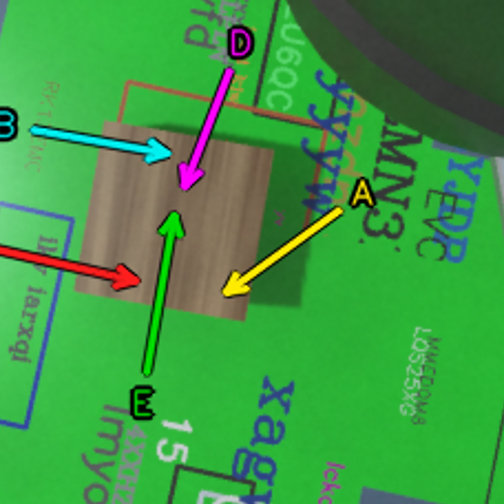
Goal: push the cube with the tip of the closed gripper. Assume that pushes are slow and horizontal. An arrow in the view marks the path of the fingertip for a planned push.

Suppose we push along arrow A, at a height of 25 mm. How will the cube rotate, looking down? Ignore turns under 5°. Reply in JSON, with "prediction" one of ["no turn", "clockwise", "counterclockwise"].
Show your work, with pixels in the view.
The push goes from [339, 210] to [226, 292].
In the view, it goes mostly left.
The center of mass is at [173, 217].
The push's line passes below the center of mass.
Pushing left, below the center of mass, turns it clockwise.
Answer: {"prediction": "clockwise"}
